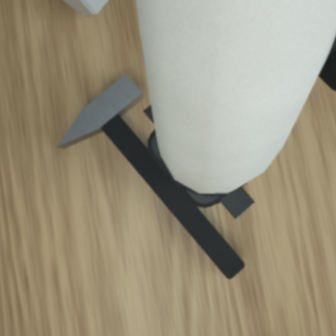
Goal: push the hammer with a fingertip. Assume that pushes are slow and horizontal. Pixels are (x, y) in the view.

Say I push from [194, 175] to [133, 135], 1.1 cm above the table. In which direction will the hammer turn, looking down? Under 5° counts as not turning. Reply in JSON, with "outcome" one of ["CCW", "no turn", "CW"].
{"outcome": "CW"}
